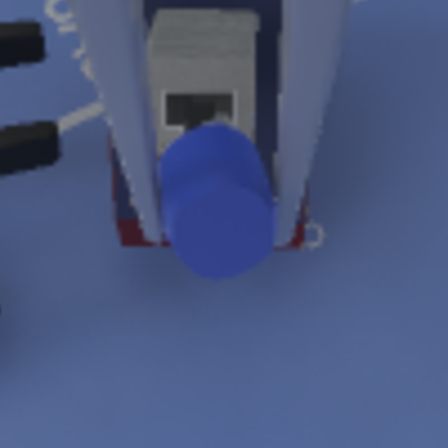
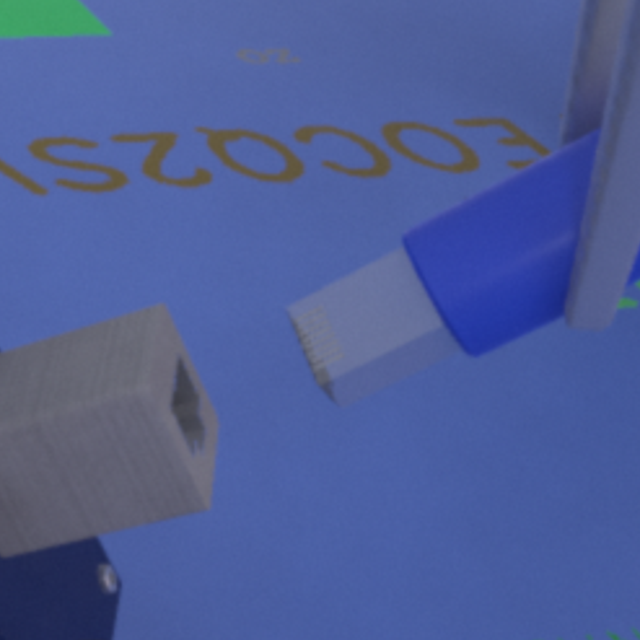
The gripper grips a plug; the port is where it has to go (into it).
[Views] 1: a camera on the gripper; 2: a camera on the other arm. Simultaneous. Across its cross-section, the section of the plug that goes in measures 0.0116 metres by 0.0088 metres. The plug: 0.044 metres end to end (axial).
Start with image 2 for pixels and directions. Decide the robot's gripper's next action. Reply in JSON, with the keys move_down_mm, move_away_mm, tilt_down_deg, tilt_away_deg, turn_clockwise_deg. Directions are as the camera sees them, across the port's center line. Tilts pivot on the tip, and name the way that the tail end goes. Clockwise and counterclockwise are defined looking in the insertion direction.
{"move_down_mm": 1.3, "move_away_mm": -1.2, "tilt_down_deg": 12, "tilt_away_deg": 0, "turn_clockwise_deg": 28}
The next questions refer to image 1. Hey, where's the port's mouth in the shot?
[198, 108]
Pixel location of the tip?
[204, 143]
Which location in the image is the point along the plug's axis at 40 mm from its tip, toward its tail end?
[221, 223]
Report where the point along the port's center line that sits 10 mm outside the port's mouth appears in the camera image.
[195, 132]
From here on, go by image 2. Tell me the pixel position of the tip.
[312, 358]
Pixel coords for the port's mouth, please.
[185, 404]
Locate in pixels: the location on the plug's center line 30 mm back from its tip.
[569, 229]
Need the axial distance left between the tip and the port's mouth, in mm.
15 mm
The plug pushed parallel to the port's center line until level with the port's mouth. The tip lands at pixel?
[185, 393]
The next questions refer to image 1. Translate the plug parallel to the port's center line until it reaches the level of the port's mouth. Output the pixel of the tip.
[208, 106]
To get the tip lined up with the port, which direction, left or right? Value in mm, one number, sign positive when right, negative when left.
-2
